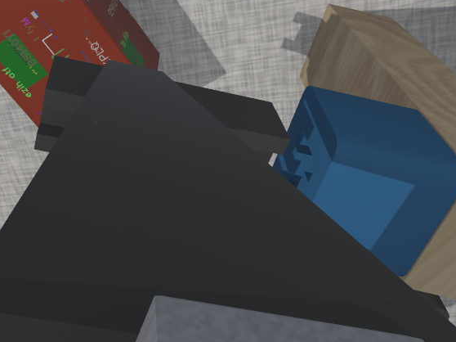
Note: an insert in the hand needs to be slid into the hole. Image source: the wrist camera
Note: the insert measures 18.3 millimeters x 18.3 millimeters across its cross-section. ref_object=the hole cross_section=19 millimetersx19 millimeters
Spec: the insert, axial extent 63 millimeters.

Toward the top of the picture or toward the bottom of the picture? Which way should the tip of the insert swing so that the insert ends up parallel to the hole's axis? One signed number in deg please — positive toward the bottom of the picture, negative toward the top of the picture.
1
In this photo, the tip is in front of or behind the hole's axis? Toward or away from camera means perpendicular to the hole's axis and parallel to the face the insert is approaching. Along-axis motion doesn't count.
in front
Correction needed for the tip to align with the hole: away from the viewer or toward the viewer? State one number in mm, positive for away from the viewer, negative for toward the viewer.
3.5
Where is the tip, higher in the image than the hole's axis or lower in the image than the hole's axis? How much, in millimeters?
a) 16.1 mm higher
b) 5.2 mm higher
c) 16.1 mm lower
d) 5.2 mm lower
b
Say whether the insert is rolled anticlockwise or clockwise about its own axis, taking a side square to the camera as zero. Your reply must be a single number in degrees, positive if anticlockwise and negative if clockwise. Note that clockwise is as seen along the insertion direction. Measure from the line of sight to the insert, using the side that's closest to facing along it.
-32
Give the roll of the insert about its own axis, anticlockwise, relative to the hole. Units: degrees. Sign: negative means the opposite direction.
-1
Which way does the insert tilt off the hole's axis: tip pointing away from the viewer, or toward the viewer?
away
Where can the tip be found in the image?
(267,146)
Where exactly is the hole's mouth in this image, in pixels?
(295,172)
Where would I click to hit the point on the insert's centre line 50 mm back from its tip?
(91,110)
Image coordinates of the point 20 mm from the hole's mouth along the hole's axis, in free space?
(227,156)
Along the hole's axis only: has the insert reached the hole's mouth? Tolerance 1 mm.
no
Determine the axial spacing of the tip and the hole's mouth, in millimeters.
10.3 mm
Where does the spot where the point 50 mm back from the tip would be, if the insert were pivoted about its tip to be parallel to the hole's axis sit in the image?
(92,106)
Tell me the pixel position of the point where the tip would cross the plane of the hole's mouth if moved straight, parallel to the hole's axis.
(304,155)
